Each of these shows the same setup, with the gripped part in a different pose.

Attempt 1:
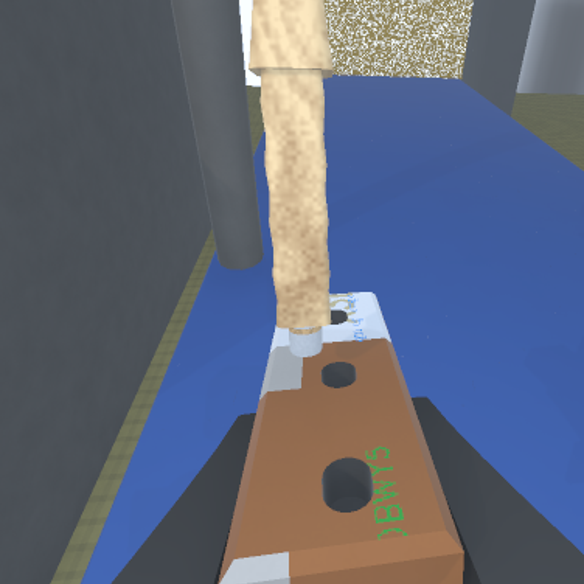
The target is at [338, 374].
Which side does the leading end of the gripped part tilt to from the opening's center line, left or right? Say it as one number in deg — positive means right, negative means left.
-1.4

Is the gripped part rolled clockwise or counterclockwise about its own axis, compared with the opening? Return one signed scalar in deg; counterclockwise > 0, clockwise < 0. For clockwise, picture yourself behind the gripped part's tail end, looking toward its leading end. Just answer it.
0.0

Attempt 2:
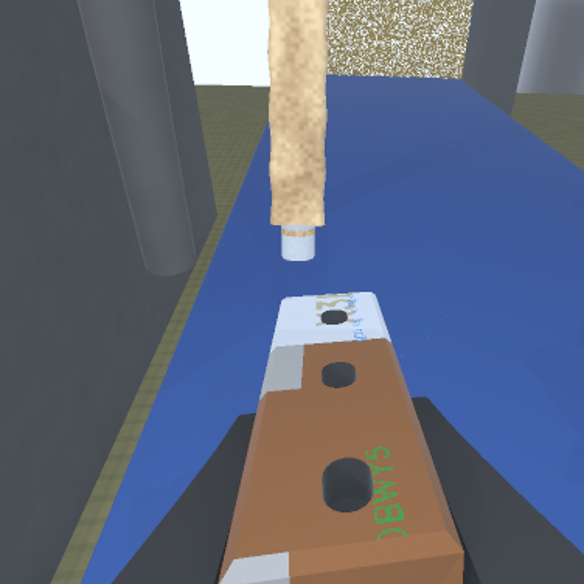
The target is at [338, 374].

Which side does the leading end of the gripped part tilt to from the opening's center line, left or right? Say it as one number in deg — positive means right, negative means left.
-4.3

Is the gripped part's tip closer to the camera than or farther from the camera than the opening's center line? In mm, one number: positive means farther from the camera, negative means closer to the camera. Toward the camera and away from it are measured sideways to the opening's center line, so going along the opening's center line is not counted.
7

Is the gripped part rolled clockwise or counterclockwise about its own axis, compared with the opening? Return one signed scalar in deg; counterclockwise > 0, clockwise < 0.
1.3

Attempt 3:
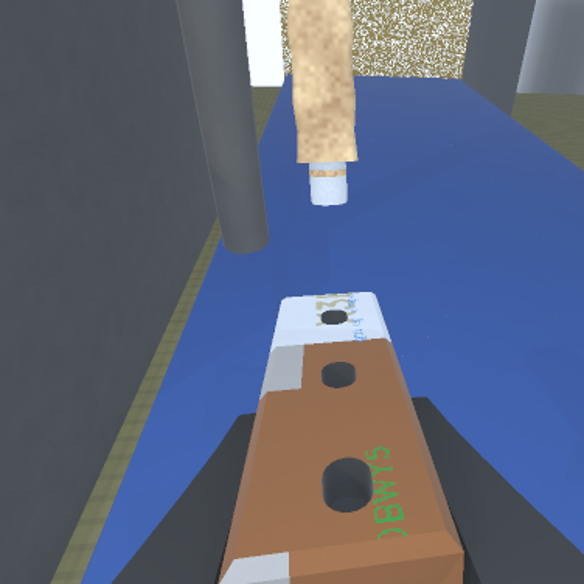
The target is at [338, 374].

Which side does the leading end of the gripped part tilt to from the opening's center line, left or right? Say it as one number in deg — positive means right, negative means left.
0.0

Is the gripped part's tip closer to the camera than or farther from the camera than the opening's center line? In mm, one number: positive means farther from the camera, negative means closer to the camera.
0

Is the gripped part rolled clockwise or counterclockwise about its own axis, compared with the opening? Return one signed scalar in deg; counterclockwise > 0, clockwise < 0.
0.0

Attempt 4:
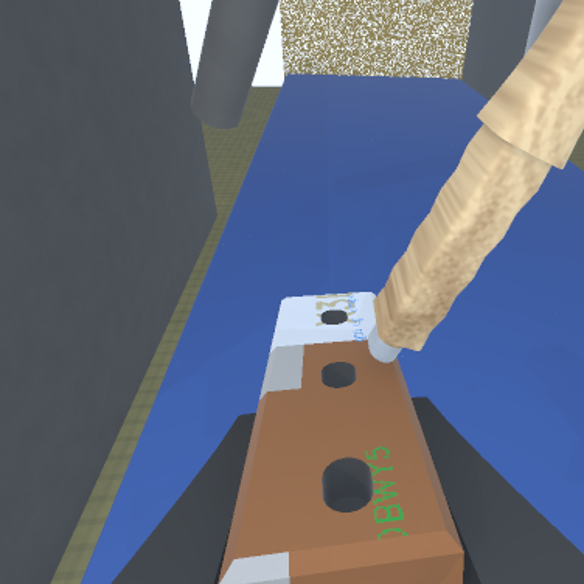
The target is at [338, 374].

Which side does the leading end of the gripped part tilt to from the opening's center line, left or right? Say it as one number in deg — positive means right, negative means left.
-26.6

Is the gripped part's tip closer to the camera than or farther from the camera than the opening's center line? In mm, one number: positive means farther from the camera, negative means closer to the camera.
7

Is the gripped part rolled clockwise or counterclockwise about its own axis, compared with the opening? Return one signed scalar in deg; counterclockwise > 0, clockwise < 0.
2.5

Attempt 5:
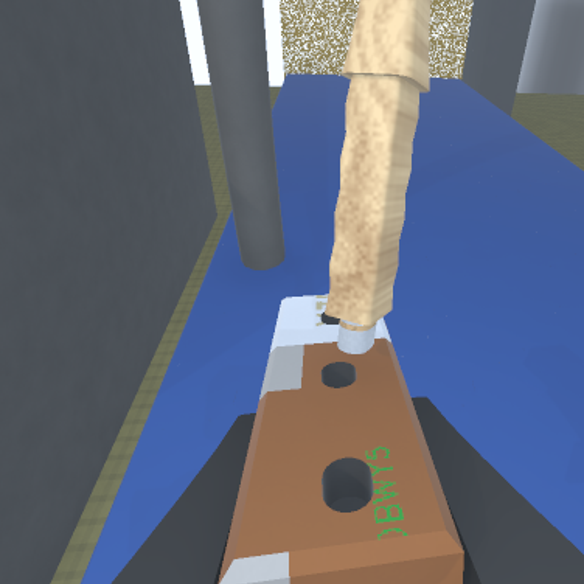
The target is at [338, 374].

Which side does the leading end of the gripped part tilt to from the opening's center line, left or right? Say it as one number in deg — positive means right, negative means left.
-8.6

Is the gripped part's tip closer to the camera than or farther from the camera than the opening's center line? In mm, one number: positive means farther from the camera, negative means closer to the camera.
1

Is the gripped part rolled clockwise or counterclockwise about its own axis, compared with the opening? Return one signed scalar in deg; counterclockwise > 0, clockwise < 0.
-30.8
